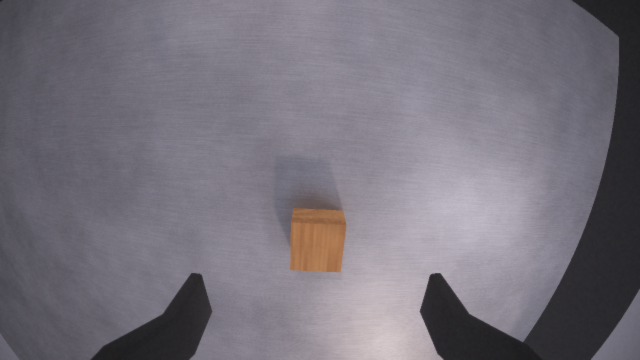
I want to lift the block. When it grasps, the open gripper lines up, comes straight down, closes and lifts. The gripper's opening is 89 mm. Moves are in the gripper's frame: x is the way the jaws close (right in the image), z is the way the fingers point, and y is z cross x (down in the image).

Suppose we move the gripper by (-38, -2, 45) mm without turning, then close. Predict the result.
A finger hits the block on the way in.

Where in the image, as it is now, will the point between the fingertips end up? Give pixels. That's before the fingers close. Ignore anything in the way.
(245, 238)

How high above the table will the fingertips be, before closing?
12 mm
